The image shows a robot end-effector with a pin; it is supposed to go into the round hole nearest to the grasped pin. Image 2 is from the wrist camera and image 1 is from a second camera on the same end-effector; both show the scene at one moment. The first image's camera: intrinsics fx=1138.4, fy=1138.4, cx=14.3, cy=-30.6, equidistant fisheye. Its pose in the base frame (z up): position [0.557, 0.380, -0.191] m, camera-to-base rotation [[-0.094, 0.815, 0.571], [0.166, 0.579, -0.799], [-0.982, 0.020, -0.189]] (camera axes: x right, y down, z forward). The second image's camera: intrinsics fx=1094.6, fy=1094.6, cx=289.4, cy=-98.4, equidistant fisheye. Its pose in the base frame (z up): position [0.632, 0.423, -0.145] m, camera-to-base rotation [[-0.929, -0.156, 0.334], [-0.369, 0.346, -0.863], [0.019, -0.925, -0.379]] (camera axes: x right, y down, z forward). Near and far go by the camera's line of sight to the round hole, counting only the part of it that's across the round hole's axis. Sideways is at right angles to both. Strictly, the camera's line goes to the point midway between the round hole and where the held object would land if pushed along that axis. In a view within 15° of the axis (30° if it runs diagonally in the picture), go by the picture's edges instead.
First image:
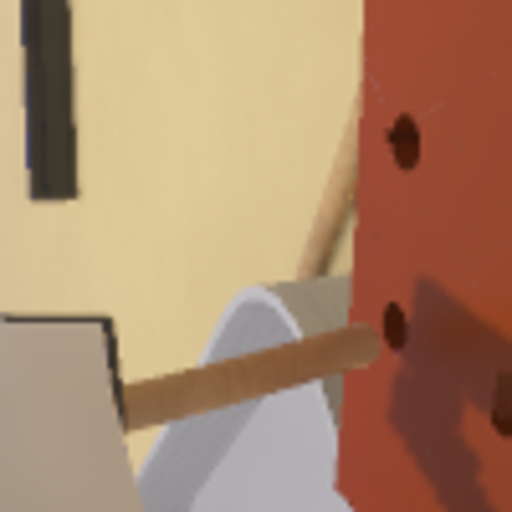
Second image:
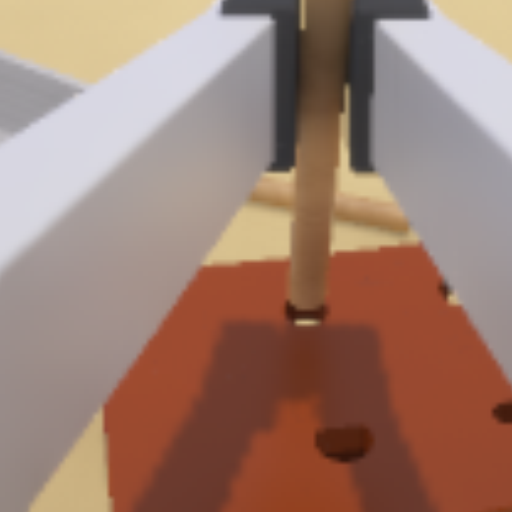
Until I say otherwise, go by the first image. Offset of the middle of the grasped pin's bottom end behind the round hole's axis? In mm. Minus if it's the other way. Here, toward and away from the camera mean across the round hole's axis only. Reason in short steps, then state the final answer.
The first image: tip at (369, 341), round hole at (393, 327)
The second image: tip at (306, 297), round hole at (306, 309)
Let g be the gap along the axis, d the offset away from the first image's camera, and s the offset downward in the first image
s ≈ 1.4 mm
In the first image it looks 3.5 mm out along the axis: 0.88 g + 0.48 d = 3.5
In the second image it looks 0.0 mm across the axis (right is positive): -0.6 d - 0.8 s = 0.0
Solving: g = 5.0 mm, d = -1.9 mm
So: -1.9
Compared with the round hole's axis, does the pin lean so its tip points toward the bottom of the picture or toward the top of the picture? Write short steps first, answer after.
Tip at (369, 341)
30 mm back along its center line: (180, 395)
If it were straight, that would be at (159, 370)
The difference has a component of 25.9 px toward the bottom of the picture
At about 7.86 px/mm, that's 25.9 / 7.86 = 3.3 mm
Its back end leans asin(3.3 / 30) = 6° that way, so its tip points toward the top of the picture
So: up
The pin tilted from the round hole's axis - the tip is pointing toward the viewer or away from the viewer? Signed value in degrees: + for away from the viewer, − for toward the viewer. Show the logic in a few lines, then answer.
If it were straight, the pin would be seen about 63° from end-on
It's seen about 53° from end-on
Its back end leans 63 - 53 = 10° toward the viewer, so its tip points away from the viewer
So: 10
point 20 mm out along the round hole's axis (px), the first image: (262, 347)
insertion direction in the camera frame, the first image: [0.98, -0.02, 0.19]
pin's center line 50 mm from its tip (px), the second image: (323, 65)
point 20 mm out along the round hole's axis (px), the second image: (309, 214)
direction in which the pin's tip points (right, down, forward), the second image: [-0.03, 0.83, 0.56]
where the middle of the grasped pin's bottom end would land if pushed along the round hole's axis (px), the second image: (305, 320)
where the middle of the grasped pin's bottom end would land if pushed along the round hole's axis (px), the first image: (401, 336)
